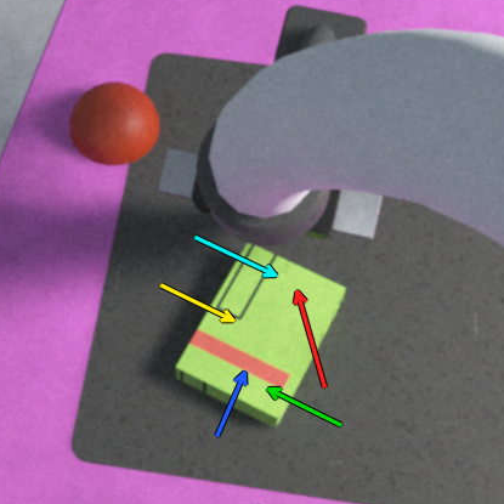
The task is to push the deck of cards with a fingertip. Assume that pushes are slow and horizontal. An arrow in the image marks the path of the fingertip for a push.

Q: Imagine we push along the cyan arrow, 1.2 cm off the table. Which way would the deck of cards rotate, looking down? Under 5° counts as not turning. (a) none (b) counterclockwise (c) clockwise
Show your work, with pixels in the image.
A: The push goes from (196, 237) to (275, 275).
In the image, it goes mostly right.
The center of mass is at (261, 333).
The push's line passes above the center of mass.
Pushing right, above the center of mass, turns it clockwise.
Answer: c
